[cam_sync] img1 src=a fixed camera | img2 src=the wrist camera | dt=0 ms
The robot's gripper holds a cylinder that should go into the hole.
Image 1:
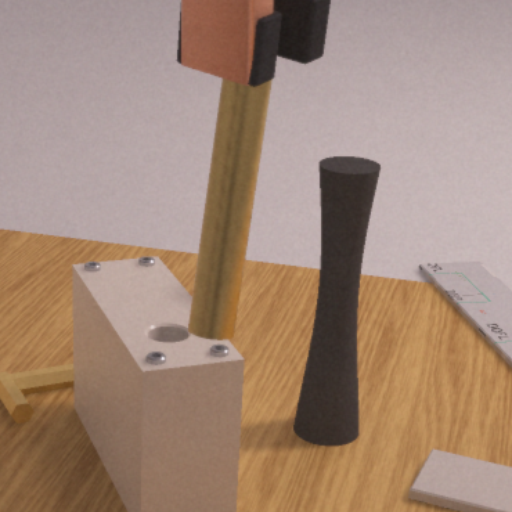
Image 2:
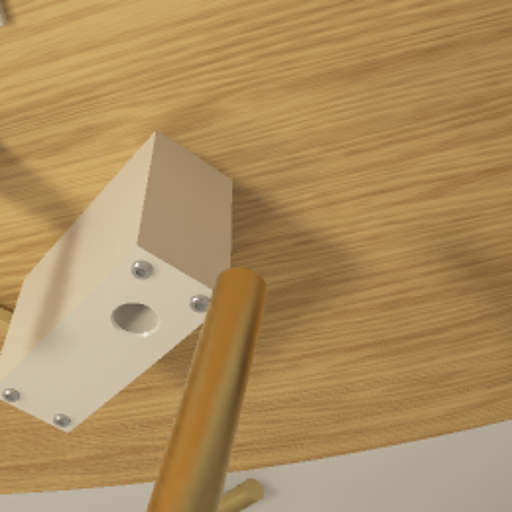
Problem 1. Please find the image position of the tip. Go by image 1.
(210, 332)
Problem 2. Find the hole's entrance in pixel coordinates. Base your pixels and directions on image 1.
(168, 332)
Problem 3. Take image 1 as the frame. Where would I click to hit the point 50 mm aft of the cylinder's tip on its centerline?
(239, 136)
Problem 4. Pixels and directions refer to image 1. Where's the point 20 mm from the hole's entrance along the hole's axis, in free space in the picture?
(169, 268)
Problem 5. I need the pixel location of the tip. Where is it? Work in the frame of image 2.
(241, 287)
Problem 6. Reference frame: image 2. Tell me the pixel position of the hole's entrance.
(135, 320)
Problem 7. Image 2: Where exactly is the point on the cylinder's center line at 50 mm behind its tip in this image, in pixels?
(192, 473)
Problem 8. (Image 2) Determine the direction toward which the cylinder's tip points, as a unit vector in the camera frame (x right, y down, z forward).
[0.23, -0.53, 0.81]
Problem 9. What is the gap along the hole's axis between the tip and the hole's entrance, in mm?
18.8 mm
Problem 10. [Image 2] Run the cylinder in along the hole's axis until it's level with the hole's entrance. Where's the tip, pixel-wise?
(241, 233)
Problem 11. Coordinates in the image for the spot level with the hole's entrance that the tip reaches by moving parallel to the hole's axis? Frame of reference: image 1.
(208, 397)
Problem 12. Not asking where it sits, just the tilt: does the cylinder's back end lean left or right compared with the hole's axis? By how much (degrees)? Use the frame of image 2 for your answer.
Left, 9°
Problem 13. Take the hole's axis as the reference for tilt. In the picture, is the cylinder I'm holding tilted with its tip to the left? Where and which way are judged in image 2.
No
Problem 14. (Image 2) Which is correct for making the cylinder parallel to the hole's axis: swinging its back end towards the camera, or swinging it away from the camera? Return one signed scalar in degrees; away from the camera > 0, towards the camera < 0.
0
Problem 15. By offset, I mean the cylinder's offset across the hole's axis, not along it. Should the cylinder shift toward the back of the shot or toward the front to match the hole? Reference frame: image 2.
Toward the back
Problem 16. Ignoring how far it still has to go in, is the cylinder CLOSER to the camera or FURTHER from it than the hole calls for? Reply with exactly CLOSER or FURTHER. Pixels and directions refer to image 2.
CLOSER
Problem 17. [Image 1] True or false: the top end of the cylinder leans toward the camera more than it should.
False
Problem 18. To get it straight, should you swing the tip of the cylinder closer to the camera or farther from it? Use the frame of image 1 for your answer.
farther
